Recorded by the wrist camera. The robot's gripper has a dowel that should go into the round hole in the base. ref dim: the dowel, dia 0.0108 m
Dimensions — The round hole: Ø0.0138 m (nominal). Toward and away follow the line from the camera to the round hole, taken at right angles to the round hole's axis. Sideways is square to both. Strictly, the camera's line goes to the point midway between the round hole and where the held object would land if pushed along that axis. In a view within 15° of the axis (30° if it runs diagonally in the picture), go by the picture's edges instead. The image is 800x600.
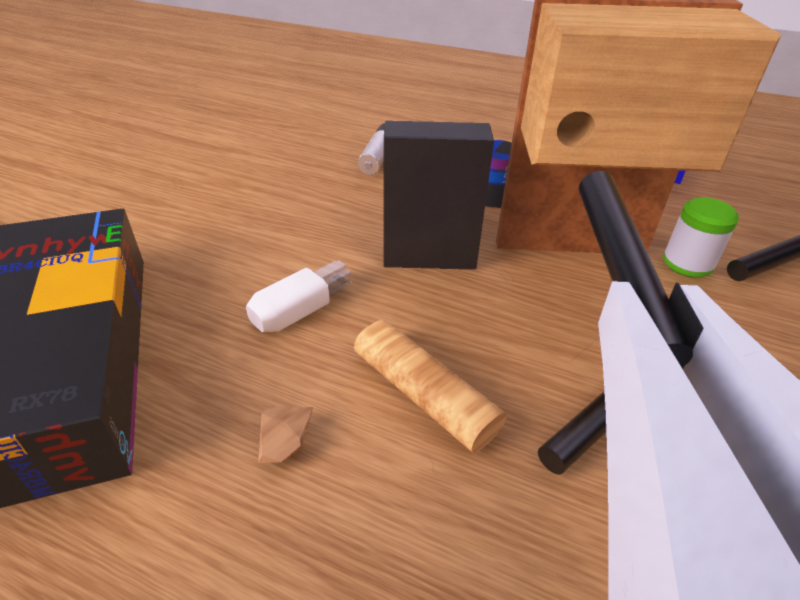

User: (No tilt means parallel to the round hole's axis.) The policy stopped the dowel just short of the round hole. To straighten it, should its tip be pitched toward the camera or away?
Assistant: Its tip should be pitched away from the camera.

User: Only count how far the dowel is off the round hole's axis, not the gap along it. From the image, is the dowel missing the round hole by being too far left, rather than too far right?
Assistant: Yes

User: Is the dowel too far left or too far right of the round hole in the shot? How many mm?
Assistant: Left, 1.8 mm
